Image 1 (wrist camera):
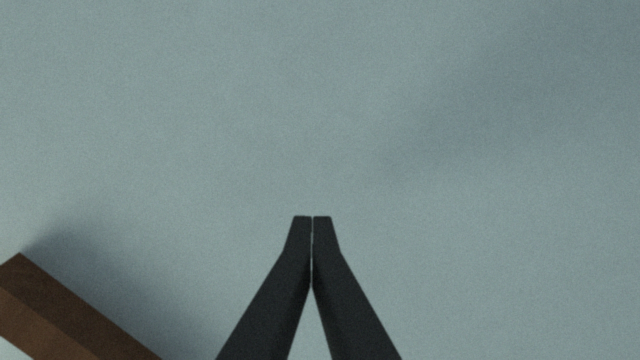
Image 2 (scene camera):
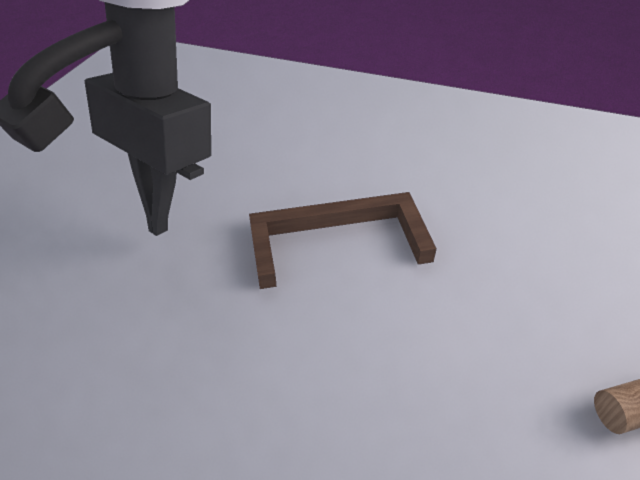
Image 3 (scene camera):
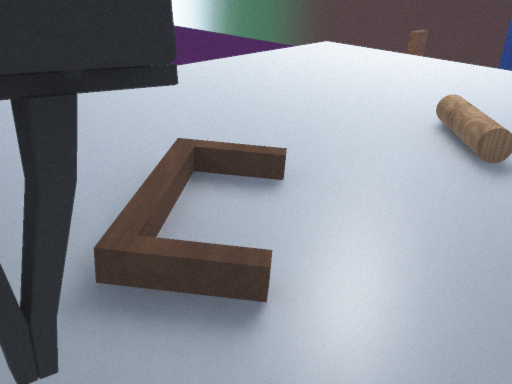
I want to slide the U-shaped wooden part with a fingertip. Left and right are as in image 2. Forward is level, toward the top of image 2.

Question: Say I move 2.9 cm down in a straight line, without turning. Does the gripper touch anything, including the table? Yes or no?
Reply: Yes
